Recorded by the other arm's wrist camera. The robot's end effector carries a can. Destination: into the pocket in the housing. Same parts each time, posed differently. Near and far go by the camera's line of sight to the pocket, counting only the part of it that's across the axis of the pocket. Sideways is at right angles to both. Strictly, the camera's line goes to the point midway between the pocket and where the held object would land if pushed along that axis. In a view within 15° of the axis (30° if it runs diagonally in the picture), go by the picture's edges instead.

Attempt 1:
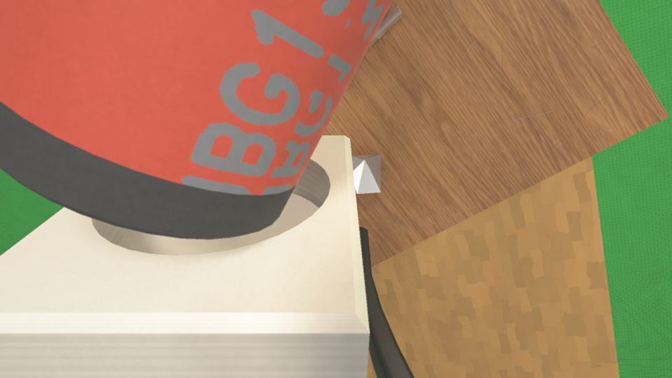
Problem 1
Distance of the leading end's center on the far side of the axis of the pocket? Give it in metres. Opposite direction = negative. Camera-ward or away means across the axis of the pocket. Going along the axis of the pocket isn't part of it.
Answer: -0.011
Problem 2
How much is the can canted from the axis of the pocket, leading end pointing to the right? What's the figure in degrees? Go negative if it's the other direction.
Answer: -29
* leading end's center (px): x=155, y=160
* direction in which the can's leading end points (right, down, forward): [-0.47, 0.84, 0.29]

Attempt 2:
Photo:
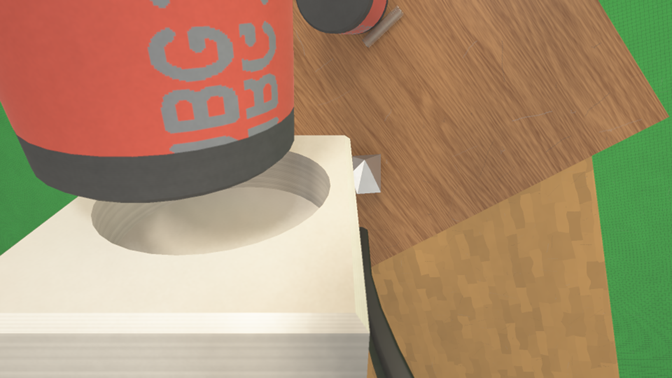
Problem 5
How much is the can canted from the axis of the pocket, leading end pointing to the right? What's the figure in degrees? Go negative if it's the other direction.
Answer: -1
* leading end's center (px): x=178, y=142
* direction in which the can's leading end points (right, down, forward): [-0.05, 0.85, 0.53]

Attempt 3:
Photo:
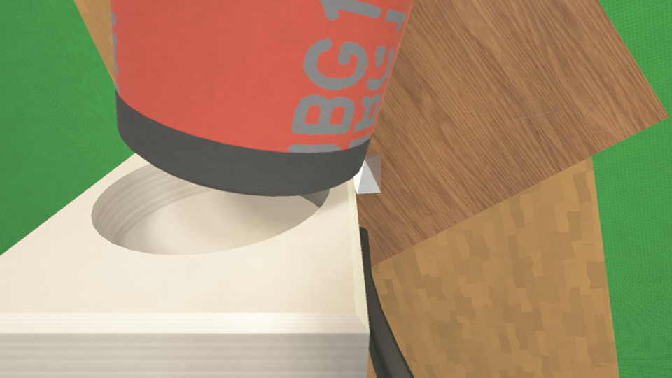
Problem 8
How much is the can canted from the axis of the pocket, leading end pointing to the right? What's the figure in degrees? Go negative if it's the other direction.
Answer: -13
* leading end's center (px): x=251, y=138
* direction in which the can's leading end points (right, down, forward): [-0.24, 0.85, 0.47]
